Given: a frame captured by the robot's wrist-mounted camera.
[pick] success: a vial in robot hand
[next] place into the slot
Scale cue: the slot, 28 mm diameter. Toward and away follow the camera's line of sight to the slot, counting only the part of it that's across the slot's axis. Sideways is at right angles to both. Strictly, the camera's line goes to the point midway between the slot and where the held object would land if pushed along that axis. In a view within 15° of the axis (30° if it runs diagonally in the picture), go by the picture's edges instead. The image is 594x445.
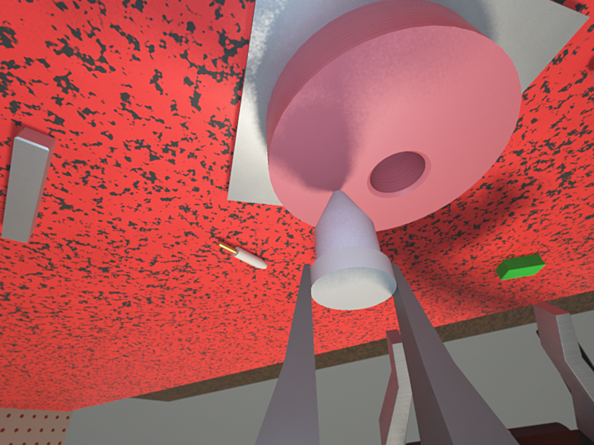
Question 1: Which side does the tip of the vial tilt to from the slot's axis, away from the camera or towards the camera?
away
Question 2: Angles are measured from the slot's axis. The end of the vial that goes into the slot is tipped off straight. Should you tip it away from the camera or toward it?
toward
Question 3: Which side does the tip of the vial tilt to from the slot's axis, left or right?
right
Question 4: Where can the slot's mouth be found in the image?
(398, 176)
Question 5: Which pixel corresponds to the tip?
(338, 195)
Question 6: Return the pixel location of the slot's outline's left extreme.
(371, 186)
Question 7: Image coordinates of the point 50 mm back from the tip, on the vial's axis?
(351, 282)
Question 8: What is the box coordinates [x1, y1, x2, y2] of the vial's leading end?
[331, 190, 345, 200]
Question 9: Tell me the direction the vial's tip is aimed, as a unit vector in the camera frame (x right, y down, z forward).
[-0.01, -0.74, 0.67]
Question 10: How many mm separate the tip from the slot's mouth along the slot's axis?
4.2 mm
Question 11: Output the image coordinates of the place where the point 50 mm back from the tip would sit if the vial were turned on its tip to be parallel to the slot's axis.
(362, 286)
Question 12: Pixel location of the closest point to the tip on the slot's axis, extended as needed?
(401, 182)
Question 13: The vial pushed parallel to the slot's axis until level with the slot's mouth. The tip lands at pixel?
(336, 189)
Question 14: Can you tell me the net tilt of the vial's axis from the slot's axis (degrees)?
7°
